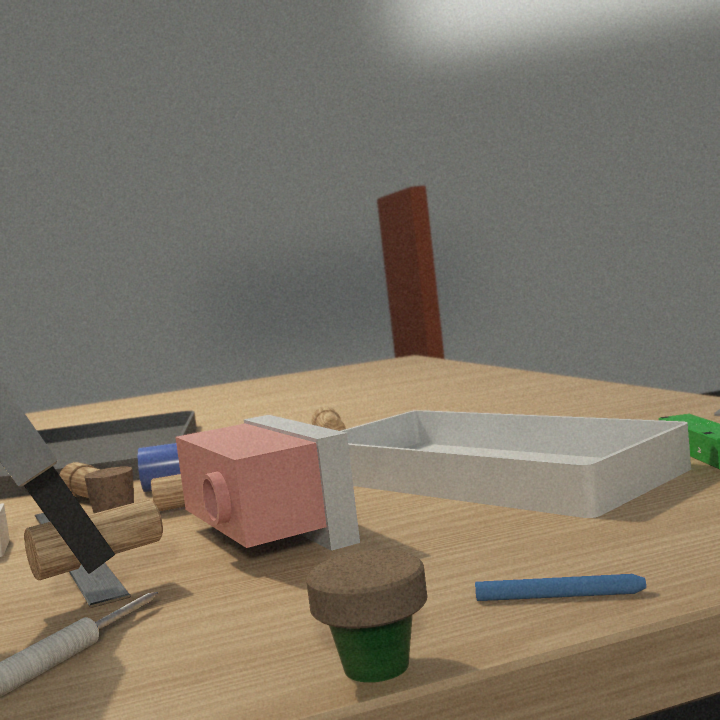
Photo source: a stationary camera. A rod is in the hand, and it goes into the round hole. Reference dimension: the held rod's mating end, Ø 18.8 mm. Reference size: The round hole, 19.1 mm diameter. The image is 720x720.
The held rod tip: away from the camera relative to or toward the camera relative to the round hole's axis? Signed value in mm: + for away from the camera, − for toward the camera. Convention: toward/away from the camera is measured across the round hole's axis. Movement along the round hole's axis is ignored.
-2
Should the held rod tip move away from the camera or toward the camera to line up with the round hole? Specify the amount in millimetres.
Away, 2 mm
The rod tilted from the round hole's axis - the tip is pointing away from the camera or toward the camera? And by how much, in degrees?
Away, 6.0 deg
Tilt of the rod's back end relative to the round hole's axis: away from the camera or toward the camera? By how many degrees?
Toward, 6.0 deg
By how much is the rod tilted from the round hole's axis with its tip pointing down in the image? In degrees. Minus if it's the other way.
-2.5
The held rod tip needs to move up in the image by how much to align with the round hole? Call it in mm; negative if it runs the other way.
3
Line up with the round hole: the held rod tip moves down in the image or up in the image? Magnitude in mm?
Up, 3 mm
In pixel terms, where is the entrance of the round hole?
(210,499)
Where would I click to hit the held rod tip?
(155,519)
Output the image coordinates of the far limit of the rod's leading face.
(149,520)
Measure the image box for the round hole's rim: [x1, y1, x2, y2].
[202, 478, 217, 520]
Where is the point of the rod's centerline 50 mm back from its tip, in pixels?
(38,552)
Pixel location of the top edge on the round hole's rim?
(205,479)
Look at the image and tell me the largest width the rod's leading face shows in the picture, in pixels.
38 px
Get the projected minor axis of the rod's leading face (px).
12 px
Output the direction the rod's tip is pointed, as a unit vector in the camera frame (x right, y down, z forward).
[0.82, -0.17, 0.55]
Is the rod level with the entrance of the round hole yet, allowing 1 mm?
No
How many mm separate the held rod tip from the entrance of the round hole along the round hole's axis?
26 mm
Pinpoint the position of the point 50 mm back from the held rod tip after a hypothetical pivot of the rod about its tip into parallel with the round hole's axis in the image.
(35,547)
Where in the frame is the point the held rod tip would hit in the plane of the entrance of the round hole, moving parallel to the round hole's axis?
(212,506)
